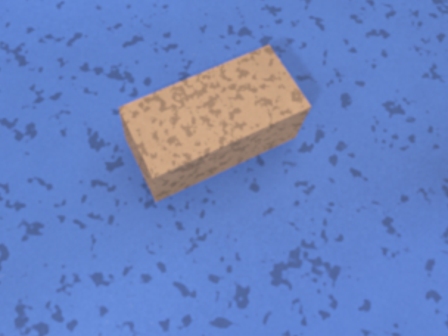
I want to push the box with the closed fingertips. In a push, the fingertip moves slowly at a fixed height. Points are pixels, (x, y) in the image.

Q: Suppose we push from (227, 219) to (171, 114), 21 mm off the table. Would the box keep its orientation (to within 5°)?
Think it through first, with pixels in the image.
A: In the image, it goes mostly up.
The center of mass is at (212, 123).
The push's line passes left of the center of mass.
Pushing up, left of the center of mass, turns it clockwise.
Answer: No.
